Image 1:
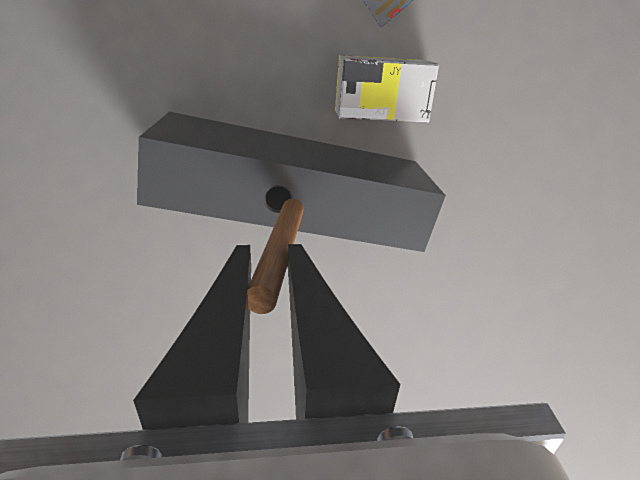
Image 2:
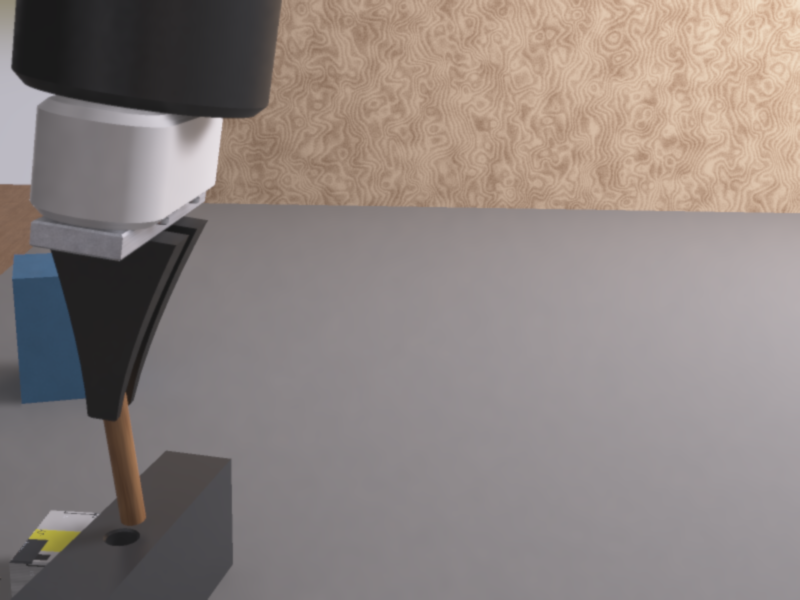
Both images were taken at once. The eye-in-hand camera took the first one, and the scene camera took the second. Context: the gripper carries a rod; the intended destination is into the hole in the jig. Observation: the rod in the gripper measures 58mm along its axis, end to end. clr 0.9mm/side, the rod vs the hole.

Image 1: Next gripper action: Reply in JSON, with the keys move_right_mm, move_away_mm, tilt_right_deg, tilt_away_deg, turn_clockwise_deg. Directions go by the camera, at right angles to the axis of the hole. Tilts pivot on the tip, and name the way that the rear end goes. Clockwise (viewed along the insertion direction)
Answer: {"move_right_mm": -5.0, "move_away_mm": -2.1, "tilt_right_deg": 8, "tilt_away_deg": 3, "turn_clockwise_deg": 0}
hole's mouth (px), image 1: (278, 199)
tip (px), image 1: (293, 208)
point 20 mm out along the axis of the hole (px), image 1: (277, 224)
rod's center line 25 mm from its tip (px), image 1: (282, 238)
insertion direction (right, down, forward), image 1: [-0.07, -0.47, 0.88]
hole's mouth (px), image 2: (121, 537)
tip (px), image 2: (133, 518)
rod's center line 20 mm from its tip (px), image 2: (123, 459)
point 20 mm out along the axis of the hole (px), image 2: (118, 473)
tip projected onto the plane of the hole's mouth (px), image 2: (133, 528)
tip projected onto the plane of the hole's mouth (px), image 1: (292, 204)

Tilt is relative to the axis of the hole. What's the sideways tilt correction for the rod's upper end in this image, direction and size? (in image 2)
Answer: Right, 5.6°

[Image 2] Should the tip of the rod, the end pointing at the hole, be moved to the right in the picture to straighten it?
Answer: No

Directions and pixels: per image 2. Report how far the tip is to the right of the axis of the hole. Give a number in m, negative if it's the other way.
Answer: 0.0035

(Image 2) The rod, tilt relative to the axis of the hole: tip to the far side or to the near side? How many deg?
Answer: 6.5 degrees to the far side
